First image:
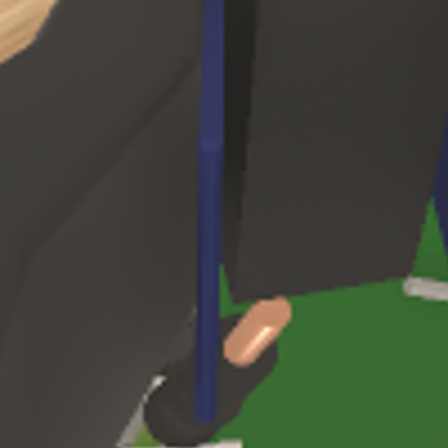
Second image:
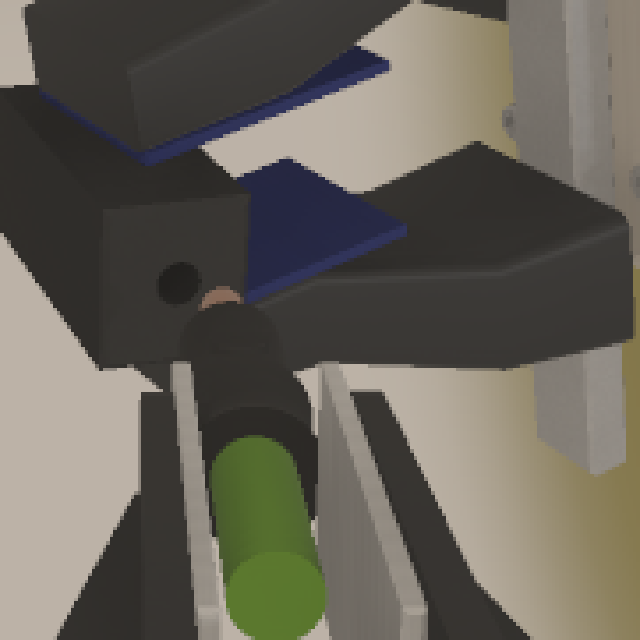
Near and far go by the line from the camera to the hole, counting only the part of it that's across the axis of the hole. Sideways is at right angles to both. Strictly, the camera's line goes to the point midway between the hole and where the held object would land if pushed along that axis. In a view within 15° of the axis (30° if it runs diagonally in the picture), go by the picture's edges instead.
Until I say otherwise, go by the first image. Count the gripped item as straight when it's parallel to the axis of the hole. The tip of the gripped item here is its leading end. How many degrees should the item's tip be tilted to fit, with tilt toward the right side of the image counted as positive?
-14°
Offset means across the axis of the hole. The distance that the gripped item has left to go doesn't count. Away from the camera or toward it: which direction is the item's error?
Toward the camera.
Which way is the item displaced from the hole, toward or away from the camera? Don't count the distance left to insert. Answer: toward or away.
toward
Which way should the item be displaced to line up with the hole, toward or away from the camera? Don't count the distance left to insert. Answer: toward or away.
away
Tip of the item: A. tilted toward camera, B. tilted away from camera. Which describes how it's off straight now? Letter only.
A
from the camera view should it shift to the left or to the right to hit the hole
to the right
